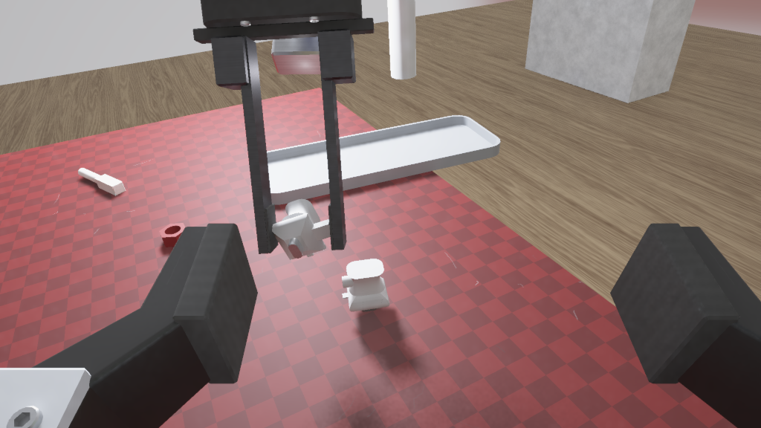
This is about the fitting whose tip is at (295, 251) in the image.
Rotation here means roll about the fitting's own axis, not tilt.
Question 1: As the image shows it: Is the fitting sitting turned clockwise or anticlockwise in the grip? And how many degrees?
anticlockwise, 17 deg

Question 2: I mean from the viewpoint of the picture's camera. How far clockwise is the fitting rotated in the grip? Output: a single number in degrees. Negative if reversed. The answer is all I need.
-17

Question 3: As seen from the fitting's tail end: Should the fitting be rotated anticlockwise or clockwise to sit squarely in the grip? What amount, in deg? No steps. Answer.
anticlockwise, 17 deg
